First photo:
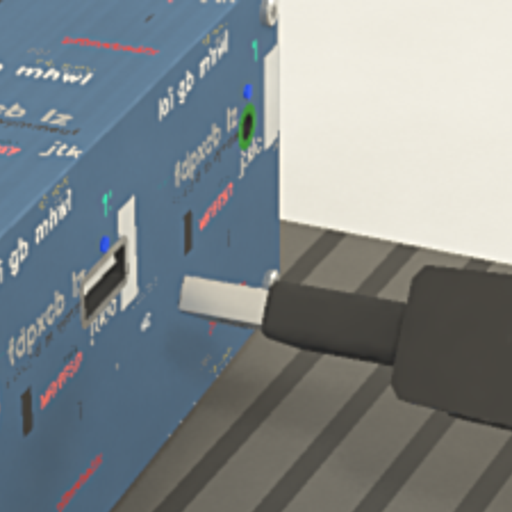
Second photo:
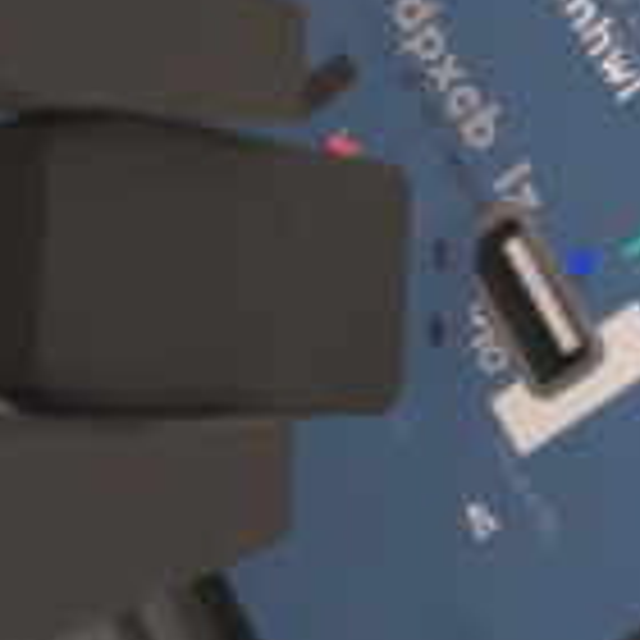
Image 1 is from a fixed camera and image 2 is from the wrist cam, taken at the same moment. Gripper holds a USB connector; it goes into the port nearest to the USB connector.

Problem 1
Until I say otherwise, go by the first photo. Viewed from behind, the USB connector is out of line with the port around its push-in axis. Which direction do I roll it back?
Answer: Counterclockwise
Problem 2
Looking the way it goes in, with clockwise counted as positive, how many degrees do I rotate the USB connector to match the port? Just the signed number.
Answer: -34
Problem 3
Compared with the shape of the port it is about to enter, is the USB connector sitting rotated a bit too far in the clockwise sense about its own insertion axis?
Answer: Yes
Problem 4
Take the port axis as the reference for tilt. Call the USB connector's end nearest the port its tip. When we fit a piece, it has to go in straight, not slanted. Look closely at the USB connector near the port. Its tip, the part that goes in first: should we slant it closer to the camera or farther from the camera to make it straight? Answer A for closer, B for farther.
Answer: A
